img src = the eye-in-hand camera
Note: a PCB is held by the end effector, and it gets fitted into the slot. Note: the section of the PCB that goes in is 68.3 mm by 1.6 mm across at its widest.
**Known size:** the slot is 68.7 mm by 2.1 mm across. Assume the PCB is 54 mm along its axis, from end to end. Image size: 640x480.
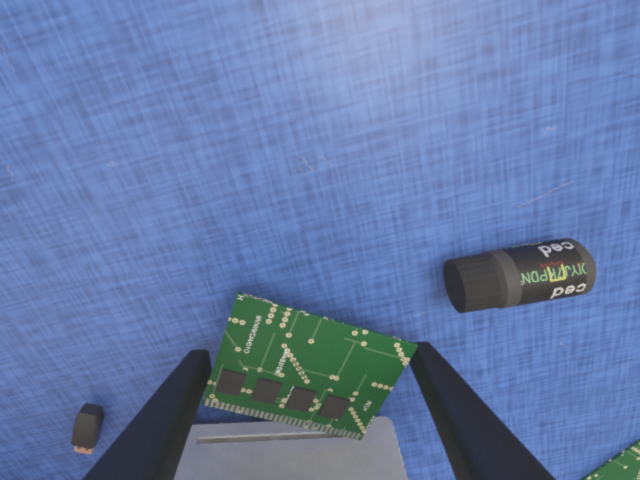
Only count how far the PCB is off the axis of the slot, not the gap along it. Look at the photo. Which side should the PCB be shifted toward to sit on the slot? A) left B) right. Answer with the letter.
A

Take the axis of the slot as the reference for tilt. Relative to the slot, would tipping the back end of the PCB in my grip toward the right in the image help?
No

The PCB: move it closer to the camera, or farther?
Farther
